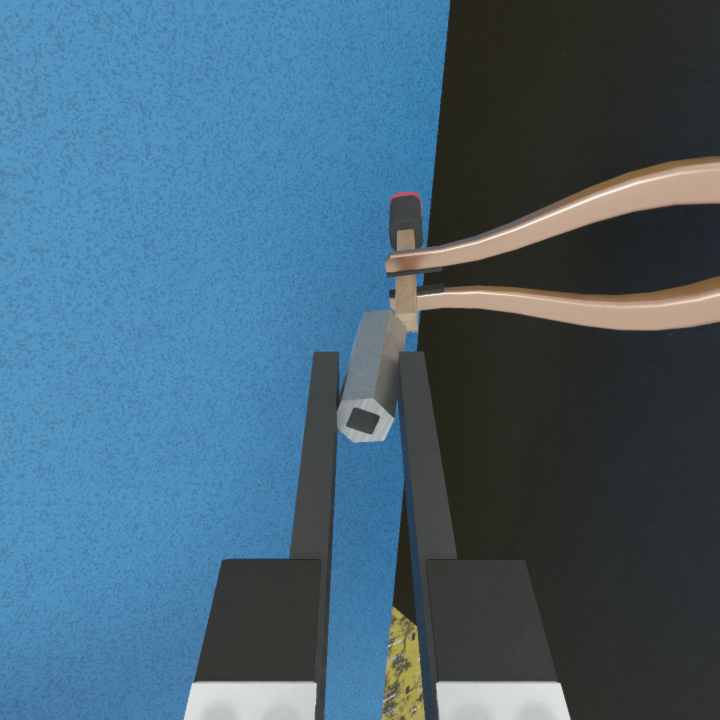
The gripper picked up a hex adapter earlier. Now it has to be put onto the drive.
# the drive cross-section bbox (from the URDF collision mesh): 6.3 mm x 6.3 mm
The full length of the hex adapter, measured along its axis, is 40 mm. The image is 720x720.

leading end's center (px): (381, 329)
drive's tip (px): (406, 325)
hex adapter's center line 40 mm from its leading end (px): (363, 419)
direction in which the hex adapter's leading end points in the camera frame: [0.14, -0.58, 0.81]
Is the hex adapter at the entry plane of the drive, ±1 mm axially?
yes
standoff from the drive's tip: 1 mm
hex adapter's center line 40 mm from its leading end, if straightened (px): (375, 415)
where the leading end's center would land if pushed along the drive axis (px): (381, 328)
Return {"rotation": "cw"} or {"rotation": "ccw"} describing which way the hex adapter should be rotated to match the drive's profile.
{"rotation": "ccw"}
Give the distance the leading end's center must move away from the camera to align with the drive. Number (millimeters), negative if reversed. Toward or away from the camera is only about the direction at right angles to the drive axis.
-1
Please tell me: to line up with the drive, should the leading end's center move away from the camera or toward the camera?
toward
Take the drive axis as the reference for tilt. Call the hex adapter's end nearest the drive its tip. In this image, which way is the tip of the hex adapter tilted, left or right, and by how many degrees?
Right, 4 degrees
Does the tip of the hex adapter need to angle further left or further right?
Further left
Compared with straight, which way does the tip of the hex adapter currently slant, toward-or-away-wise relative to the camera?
Toward the camera
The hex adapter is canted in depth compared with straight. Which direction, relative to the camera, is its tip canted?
Toward the camera
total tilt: 5°
